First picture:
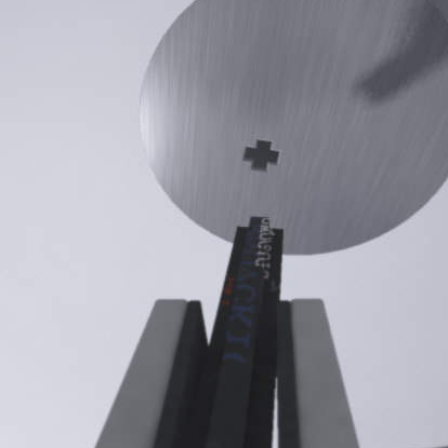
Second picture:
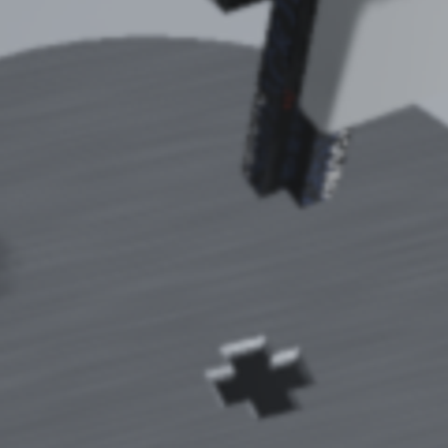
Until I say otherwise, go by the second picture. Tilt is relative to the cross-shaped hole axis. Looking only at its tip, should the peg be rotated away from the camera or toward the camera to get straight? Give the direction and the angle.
Toward the camera, 5°

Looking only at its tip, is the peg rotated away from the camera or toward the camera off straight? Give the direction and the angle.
Away from the camera, 5°

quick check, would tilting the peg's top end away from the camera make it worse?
no

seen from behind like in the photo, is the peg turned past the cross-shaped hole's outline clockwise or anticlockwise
anticlockwise
